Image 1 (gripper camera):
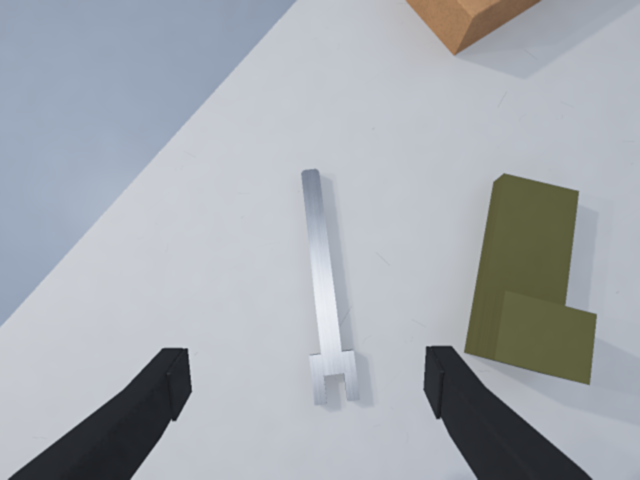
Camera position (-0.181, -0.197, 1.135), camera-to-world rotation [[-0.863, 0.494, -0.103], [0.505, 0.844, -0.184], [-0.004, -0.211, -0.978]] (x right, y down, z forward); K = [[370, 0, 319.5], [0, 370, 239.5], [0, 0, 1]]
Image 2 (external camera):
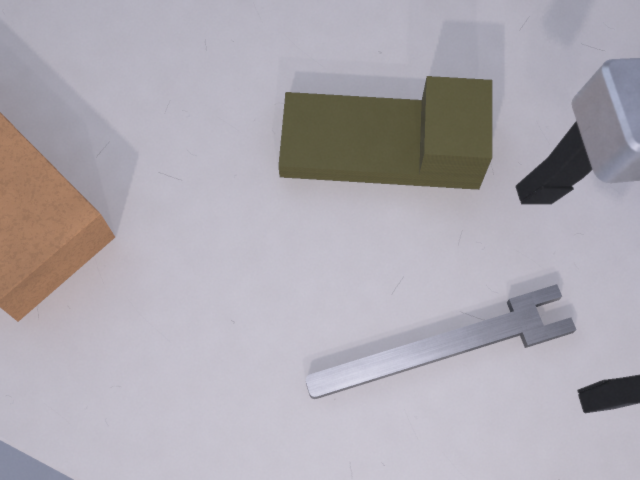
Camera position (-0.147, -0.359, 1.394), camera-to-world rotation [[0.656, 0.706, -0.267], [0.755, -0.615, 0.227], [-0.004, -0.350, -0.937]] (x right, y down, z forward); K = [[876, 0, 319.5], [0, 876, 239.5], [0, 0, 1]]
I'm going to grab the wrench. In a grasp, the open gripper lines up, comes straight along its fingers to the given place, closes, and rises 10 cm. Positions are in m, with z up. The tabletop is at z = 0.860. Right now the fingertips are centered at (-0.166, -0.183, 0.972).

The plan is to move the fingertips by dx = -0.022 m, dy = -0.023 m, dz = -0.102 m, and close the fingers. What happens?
It's held firmly, and lifts cleanly.

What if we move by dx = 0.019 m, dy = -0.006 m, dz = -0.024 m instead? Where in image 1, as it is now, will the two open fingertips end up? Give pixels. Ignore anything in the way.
(167, 372) and (371, 371)

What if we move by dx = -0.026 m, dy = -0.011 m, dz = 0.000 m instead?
(233, 313) and (459, 312)

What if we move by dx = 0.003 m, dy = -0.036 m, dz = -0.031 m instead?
(175, 301) and (365, 300)

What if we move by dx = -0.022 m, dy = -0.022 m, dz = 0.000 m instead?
(214, 296) and (439, 294)

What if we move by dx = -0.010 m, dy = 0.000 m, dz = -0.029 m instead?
(228, 351) and (425, 350)

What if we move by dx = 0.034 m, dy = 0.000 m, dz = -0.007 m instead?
(124, 409) and (353, 408)

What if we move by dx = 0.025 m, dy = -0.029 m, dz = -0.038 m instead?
(148, 335) and (333, 333)

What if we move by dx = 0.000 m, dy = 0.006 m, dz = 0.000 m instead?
(196, 382) and (432, 381)
